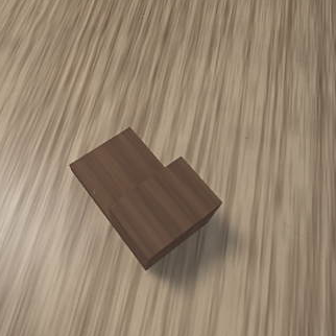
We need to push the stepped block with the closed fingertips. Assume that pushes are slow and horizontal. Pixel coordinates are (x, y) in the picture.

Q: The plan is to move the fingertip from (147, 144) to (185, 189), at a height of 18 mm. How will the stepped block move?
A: It slides, and turns clockwise by about 30° (seen from above).
